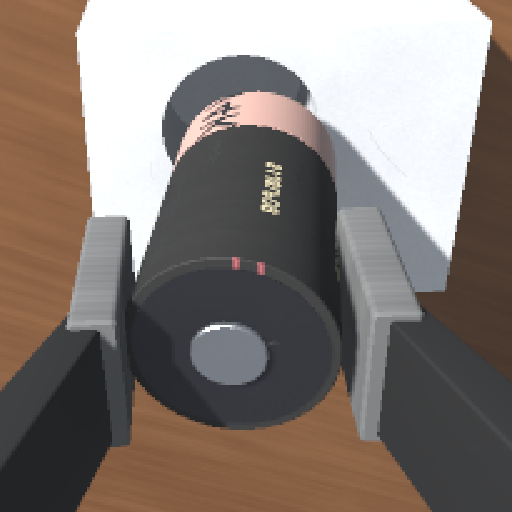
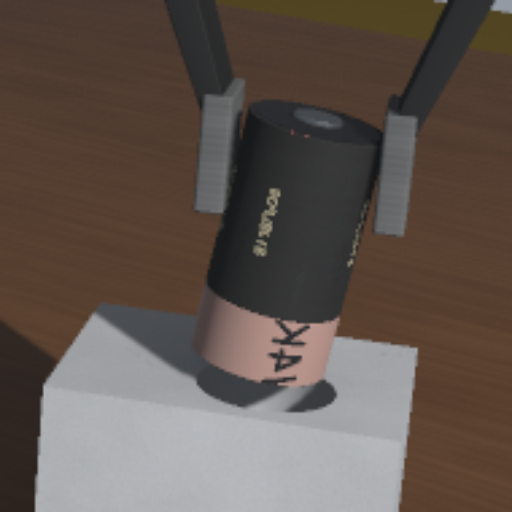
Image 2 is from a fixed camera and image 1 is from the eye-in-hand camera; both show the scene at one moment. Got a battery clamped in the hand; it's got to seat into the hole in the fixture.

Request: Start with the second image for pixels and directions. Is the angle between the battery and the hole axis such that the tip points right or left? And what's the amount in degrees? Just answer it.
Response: left, 8 degrees

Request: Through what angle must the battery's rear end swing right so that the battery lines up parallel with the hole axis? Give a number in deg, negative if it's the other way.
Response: -8

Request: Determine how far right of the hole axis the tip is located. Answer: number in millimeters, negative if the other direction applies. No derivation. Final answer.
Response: -2.8

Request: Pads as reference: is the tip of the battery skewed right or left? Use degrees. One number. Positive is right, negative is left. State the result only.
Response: -8

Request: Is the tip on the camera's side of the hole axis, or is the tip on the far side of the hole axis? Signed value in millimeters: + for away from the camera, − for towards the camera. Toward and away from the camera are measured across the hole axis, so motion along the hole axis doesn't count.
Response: +6.0

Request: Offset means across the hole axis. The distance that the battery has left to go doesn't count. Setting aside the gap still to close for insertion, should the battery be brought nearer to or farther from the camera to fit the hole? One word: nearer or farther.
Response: nearer
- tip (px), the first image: (256, 163)
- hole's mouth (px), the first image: (239, 129)
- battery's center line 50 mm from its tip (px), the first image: (235, 305)
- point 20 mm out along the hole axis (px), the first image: (246, 173)
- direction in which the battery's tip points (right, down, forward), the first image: [0.17, -0.50, 0.85]
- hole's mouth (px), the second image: (265, 386)
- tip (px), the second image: (256, 357)
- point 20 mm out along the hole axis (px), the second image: (273, 307)
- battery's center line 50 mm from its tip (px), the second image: (306, 165)
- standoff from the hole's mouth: 4.7 mm
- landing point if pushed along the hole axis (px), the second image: (255, 376)
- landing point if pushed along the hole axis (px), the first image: (254, 153)
